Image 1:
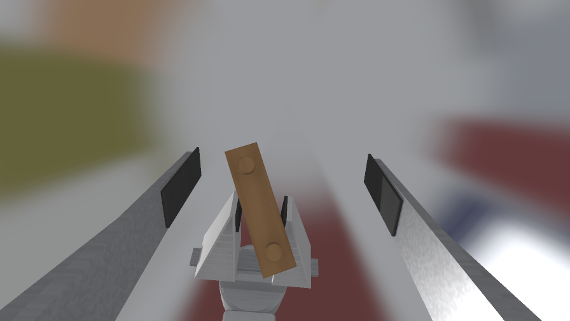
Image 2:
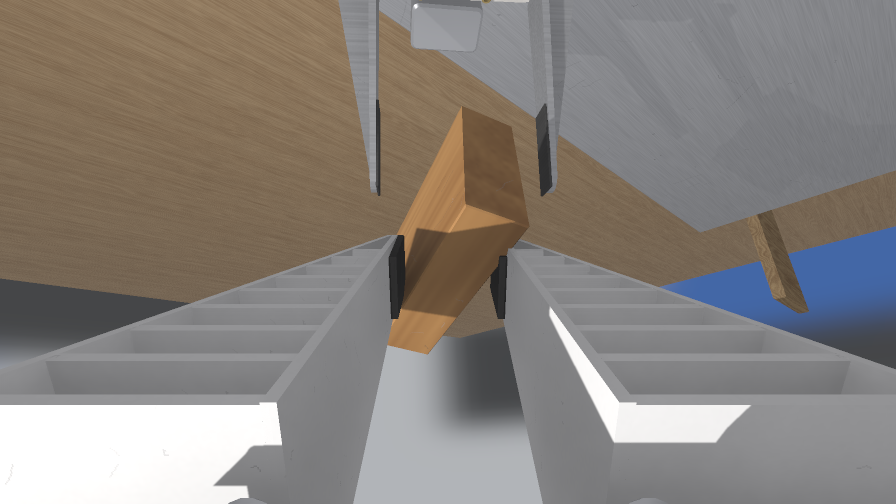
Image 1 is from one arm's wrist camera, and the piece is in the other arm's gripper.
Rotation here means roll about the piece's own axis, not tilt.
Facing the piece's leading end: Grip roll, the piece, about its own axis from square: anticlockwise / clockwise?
Anticlockwise
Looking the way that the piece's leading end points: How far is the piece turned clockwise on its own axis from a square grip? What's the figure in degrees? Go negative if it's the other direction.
24
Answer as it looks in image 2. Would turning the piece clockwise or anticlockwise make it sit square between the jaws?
Anticlockwise
